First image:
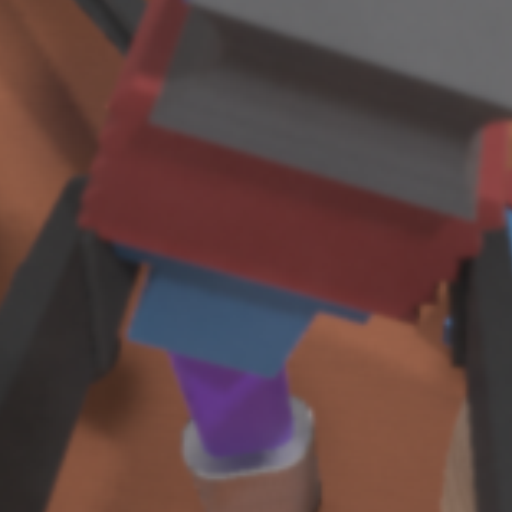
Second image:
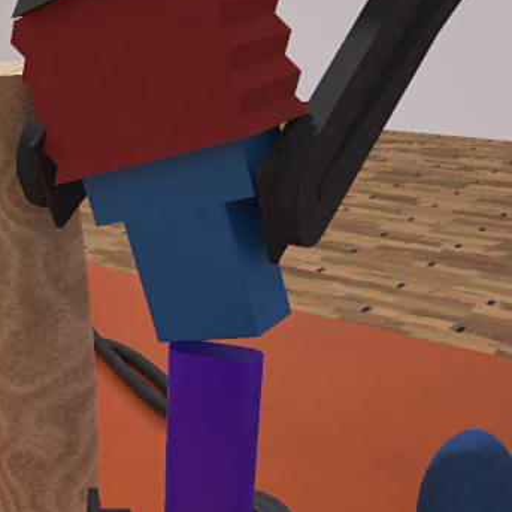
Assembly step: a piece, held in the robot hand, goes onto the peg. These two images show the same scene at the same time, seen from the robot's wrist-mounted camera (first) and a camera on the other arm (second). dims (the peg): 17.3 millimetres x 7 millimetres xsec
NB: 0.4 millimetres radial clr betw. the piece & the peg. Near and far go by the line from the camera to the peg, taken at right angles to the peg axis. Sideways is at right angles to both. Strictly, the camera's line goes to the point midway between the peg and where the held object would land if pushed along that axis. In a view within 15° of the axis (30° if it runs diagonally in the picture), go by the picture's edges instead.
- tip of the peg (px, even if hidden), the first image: [219, 320]
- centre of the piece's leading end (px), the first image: [211, 321]
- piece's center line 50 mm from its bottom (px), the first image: [305, 142]
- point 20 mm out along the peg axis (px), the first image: [204, 261]
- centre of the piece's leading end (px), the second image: [223, 328]
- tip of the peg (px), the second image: [215, 350]
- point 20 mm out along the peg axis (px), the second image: [220, 243]
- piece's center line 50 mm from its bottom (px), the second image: [147, 50]
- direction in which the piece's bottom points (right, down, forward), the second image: [0.30, 0.93, 0.22]
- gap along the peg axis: 4 mm
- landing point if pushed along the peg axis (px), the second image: [222, 347]
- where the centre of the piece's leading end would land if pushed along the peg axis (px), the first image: [214, 331]

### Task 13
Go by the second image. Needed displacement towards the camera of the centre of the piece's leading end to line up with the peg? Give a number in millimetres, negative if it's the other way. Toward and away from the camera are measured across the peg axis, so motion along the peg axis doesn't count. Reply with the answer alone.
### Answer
1

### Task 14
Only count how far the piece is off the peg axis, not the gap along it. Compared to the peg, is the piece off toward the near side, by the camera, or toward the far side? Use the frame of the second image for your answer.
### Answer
Toward the far side, 1 mm.

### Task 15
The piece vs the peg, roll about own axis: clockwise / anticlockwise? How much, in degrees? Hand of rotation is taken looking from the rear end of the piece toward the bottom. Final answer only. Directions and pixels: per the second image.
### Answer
clockwise, 17°

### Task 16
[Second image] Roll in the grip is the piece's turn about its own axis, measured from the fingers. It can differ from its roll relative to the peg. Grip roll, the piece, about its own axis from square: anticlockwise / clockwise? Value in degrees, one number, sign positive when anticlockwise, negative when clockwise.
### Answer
-8

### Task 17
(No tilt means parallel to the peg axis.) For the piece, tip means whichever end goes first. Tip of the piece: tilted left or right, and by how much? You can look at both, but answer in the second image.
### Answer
Right by 17°

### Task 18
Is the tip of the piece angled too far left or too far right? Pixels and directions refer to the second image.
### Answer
Too far right

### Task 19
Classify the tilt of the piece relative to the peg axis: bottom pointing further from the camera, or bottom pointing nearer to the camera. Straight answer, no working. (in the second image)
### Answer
nearer

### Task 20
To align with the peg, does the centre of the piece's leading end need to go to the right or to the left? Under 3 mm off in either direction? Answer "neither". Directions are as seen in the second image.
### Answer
neither

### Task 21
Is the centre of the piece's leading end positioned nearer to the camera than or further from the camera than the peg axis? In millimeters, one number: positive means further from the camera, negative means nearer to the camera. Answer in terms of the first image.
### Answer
-1

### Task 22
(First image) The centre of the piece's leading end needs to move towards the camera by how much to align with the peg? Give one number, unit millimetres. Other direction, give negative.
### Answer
-1

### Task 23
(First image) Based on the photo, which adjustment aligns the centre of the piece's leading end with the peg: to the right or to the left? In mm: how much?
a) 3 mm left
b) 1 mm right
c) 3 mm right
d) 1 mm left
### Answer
b

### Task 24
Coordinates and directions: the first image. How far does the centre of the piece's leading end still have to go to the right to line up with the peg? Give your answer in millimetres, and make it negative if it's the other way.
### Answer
1
